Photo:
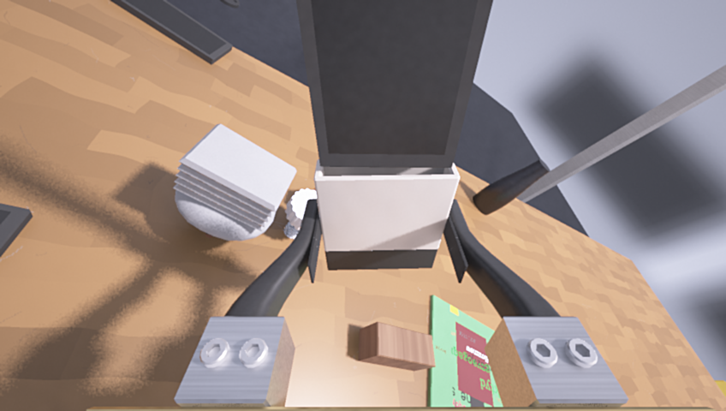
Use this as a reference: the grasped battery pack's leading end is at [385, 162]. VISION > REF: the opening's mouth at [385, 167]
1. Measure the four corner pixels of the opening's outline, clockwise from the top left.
[322, 162], [446, 160], [452, 173], [320, 175]
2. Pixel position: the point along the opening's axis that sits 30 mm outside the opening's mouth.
[393, 64]
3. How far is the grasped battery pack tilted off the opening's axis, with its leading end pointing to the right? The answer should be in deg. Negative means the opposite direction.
1
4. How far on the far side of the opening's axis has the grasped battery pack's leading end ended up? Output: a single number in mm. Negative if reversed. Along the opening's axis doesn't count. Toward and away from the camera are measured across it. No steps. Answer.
-1
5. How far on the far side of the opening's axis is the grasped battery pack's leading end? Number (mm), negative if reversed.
-1
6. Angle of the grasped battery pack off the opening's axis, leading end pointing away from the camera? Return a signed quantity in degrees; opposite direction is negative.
-1
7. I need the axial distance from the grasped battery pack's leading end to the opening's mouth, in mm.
2 mm
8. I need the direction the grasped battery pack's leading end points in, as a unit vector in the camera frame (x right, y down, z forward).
[0.01, 0.73, 0.68]
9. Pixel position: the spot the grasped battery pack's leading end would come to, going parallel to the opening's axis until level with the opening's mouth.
[384, 168]
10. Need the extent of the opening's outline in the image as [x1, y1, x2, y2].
[320, 160, 452, 175]
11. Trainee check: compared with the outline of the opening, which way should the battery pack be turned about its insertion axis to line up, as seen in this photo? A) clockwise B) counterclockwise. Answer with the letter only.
B
